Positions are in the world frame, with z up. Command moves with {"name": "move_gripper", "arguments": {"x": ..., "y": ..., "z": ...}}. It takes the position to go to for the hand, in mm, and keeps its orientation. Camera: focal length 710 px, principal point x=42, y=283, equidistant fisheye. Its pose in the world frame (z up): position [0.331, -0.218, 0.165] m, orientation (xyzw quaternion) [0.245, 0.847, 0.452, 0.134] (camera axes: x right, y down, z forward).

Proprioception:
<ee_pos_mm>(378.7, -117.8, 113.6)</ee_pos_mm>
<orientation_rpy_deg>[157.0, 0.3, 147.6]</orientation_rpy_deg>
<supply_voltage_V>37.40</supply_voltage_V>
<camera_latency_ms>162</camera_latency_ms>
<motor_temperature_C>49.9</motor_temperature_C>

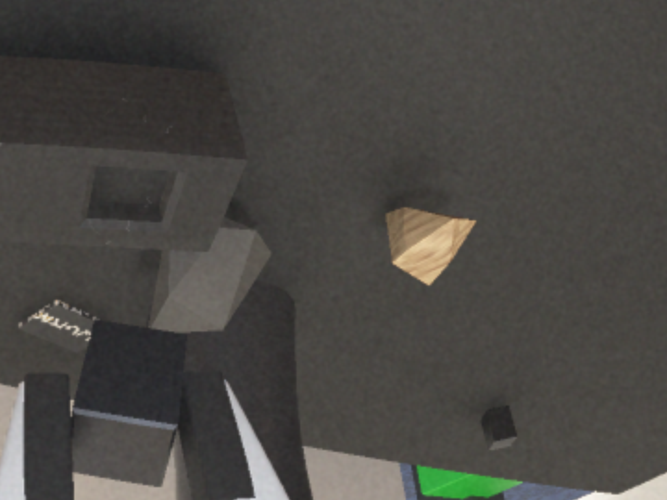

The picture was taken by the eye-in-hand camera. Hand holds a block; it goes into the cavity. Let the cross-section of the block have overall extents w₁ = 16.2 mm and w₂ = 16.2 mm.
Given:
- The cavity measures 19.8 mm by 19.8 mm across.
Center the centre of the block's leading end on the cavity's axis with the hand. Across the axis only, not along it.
{"name": "move_gripper", "arguments": {"x": 385.4, "y": -98.3, "z": 113.6}}
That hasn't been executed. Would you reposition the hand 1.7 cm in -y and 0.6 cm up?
{"name": "move_gripper", "arguments": {"x": 378.7, "y": -134.8, "z": 119.6}}
